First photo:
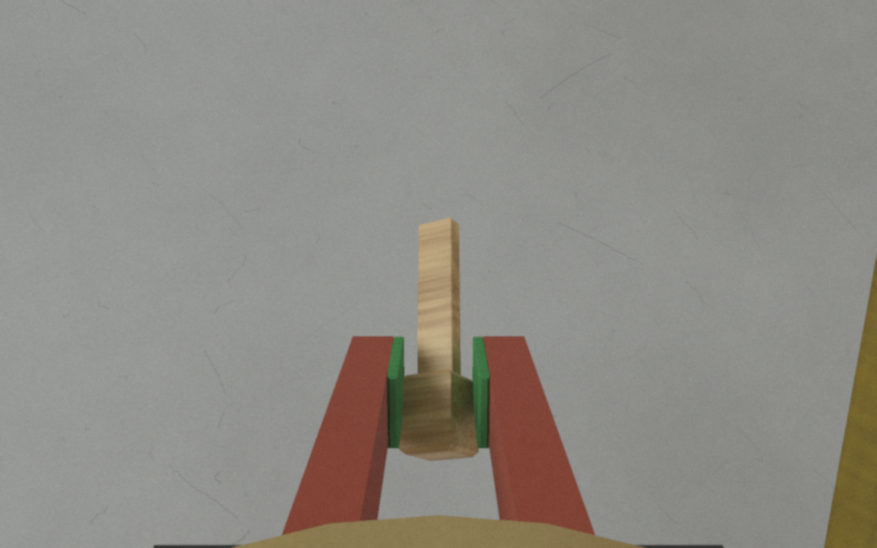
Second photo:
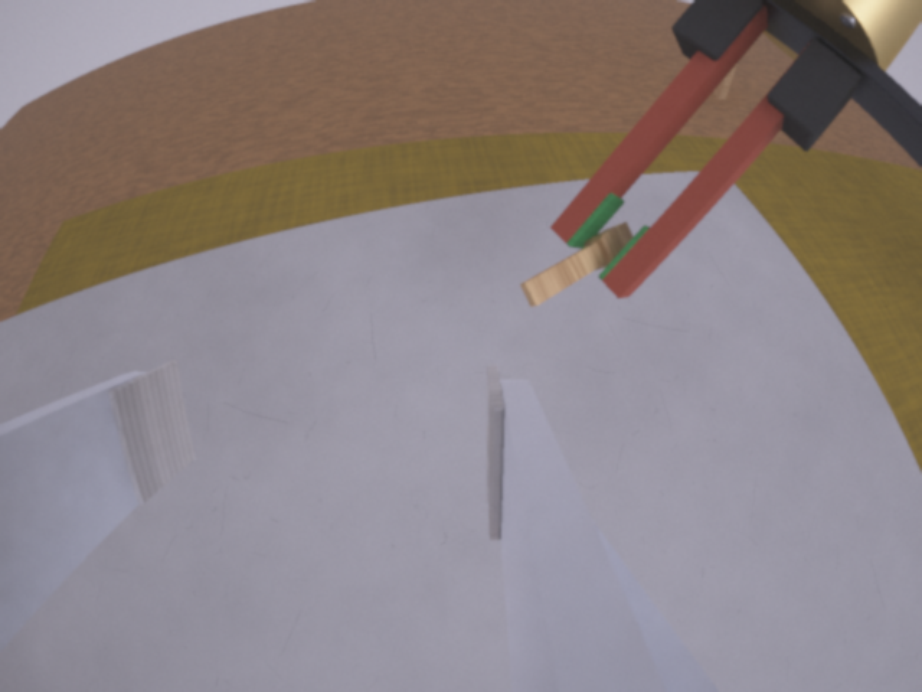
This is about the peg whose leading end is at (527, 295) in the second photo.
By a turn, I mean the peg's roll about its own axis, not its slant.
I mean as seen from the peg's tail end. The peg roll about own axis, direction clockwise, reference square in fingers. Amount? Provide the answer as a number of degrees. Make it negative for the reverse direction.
-29

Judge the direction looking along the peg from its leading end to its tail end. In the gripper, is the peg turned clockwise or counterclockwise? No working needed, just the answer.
clockwise
